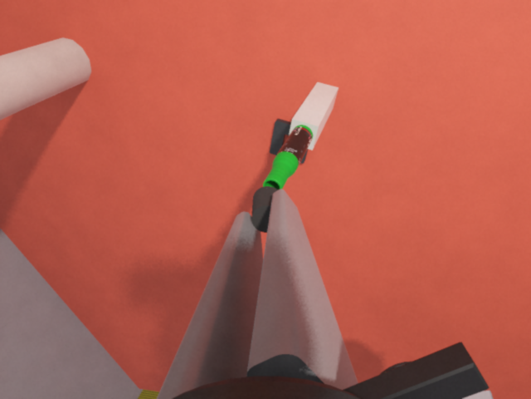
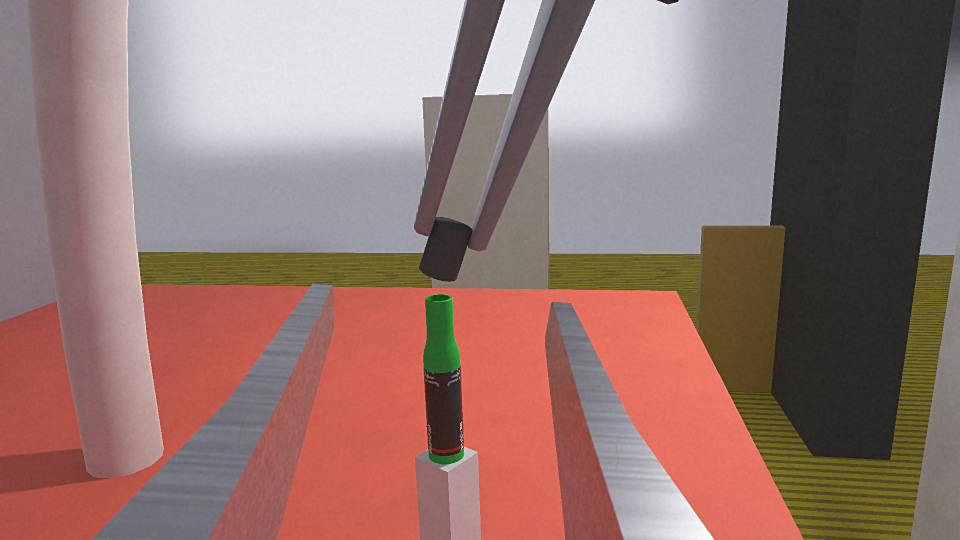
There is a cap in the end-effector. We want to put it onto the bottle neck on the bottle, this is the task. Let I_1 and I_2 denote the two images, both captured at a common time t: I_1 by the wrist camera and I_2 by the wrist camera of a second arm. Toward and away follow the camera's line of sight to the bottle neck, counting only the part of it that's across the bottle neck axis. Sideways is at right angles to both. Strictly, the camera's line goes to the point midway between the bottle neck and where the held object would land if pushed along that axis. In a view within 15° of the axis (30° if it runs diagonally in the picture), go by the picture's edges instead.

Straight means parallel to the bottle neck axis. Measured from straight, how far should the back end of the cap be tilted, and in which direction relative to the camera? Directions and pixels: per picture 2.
5°, away from the camera

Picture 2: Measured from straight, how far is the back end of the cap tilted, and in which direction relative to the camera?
5°, toward the camera

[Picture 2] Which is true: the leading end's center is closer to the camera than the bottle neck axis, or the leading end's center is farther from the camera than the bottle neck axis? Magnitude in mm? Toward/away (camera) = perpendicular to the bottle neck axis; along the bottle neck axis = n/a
closer, 1.0 mm

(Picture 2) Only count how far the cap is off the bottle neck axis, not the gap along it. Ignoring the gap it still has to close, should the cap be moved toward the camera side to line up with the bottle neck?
No
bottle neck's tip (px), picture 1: (272, 187)
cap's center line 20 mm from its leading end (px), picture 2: (452, 228)
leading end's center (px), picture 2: (437, 273)
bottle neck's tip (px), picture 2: (438, 297)
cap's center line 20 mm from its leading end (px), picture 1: (267, 217)
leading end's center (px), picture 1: (267, 198)
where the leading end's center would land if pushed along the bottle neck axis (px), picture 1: (273, 188)
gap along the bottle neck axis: 10.8 mm
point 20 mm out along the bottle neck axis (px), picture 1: (260, 207)
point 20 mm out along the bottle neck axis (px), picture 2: (436, 251)
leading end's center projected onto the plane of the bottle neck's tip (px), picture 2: (438, 298)
